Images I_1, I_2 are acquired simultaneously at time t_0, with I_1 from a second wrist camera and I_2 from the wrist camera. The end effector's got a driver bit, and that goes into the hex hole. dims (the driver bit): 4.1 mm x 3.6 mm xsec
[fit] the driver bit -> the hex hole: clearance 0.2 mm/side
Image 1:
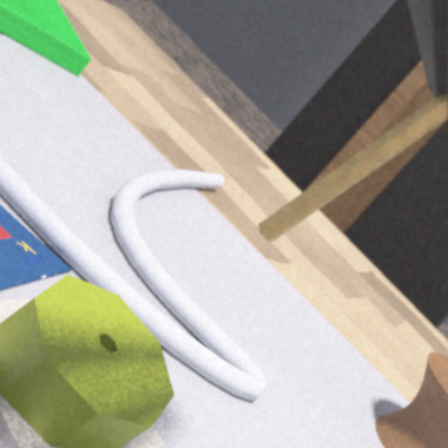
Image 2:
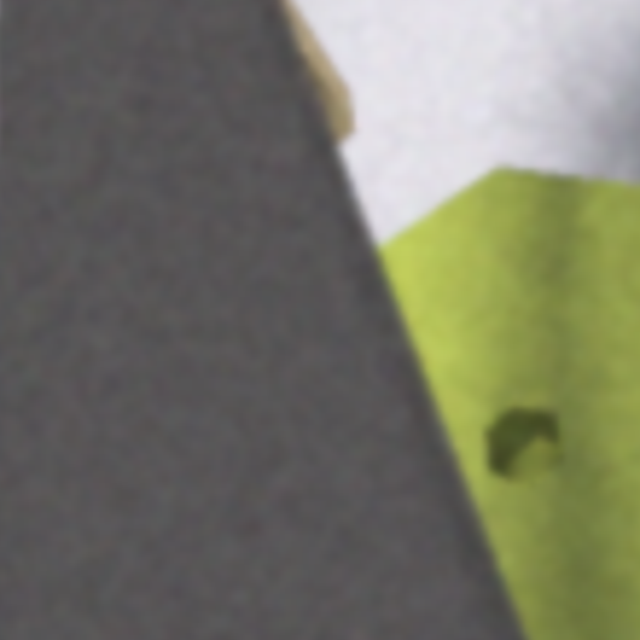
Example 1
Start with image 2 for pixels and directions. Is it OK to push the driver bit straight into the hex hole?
Yes. It's lined up and straight, so guide it straight in.
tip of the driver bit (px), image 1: (264, 233)
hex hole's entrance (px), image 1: (108, 342)
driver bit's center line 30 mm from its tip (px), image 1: (399, 138)
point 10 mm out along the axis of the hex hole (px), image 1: (147, 315)
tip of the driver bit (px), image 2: (317, 122)
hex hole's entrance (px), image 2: (522, 443)
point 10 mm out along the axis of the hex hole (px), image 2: (473, 367)
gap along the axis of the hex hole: 38.4 mm
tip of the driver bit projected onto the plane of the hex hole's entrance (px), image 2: (524, 442)
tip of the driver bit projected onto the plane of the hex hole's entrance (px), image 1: (109, 343)
